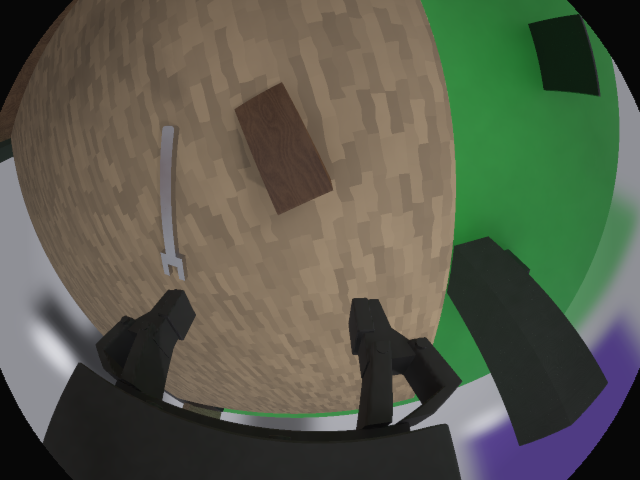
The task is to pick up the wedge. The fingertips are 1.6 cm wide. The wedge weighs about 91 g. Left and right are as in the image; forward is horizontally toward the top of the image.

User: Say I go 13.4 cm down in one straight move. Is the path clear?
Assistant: Yes
